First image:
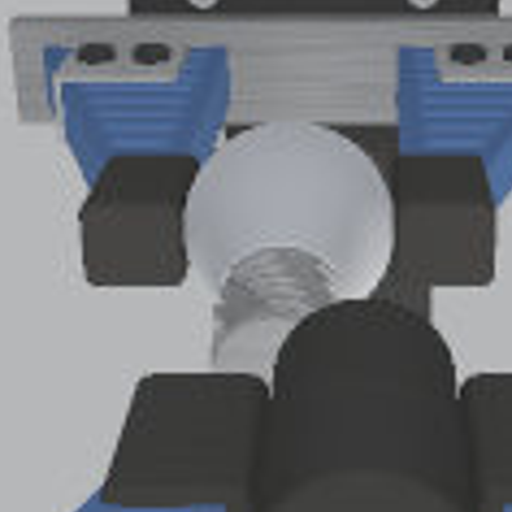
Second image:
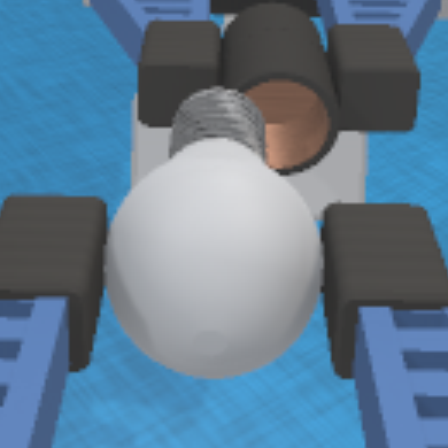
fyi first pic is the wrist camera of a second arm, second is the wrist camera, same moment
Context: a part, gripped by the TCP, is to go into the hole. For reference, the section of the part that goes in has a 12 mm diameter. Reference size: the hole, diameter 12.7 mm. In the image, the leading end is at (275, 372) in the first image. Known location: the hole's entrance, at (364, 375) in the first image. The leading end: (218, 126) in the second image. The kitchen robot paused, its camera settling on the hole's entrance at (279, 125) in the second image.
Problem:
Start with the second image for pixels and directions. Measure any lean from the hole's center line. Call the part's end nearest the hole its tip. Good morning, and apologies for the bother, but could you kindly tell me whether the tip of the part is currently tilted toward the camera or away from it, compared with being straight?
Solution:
Toward
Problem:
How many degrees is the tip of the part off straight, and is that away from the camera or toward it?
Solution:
4.1°, toward the camera
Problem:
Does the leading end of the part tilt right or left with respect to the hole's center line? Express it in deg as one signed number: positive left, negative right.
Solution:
-0.9
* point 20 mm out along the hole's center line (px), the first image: (364, 269)
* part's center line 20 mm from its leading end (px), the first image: (287, 254)
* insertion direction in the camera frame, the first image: [0.00, 0.37, -0.93]
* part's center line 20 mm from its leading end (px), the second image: (214, 226)
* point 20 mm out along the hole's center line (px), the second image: (288, 213)
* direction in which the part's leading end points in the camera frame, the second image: [0.03, -0.45, 0.89]
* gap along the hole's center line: 1 mm
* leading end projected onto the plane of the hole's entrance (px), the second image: (218, 124)
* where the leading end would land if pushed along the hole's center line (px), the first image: (275, 375)
